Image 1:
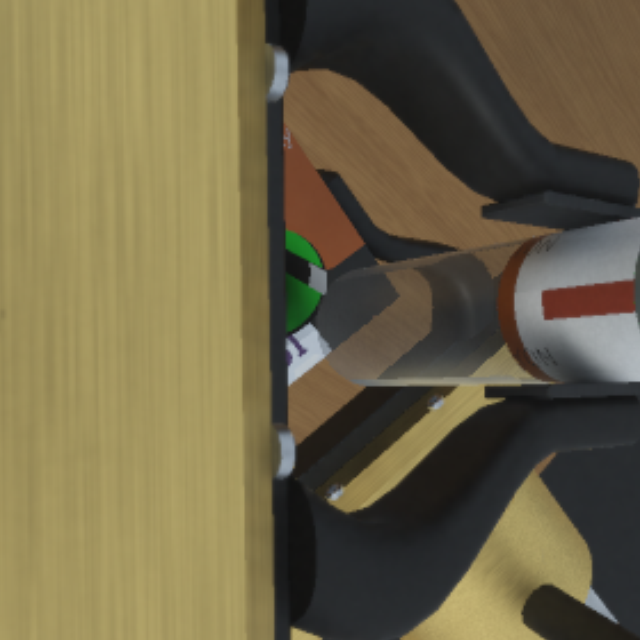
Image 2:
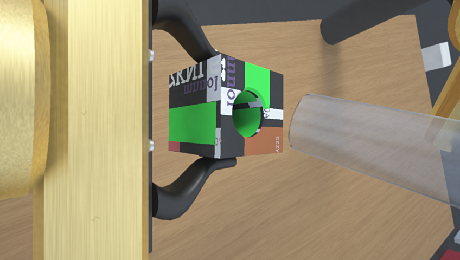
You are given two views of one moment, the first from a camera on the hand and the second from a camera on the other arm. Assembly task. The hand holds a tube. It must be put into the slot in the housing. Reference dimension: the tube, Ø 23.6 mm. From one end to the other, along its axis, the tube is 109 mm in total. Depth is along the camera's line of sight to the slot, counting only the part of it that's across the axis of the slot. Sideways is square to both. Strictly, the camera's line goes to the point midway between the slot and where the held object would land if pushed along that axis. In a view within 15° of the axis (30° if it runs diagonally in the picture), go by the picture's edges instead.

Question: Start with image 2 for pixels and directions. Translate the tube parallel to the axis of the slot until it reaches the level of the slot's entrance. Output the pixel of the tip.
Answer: [244, 123]
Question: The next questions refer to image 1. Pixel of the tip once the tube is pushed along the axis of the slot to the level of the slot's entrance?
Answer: [306, 290]
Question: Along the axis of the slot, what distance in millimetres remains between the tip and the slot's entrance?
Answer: 32 mm
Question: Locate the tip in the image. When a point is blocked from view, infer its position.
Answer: [368, 327]
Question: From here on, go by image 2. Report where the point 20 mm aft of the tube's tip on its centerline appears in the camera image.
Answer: [354, 135]
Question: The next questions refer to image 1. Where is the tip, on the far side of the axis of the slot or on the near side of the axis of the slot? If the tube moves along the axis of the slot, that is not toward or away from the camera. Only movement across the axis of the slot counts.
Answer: far side
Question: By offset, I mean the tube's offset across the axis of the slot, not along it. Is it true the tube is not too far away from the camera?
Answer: No
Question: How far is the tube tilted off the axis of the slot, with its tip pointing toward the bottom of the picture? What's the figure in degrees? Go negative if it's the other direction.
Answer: +19
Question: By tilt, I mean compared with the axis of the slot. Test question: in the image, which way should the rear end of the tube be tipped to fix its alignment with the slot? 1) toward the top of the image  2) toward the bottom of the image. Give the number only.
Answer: 2
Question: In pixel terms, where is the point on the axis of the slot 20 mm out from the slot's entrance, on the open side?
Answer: [309, 309]
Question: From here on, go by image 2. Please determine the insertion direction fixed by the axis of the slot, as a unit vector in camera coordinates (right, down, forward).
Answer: [-0.68, 0.00, 0.74]
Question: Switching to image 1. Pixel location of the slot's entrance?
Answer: [273, 286]
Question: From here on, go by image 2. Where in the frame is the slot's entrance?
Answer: [251, 113]
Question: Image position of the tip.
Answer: [300, 121]
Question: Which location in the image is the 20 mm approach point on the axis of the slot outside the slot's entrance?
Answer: [283, 111]
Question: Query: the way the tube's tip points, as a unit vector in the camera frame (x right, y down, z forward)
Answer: [-0.76, -0.28, 0.58]
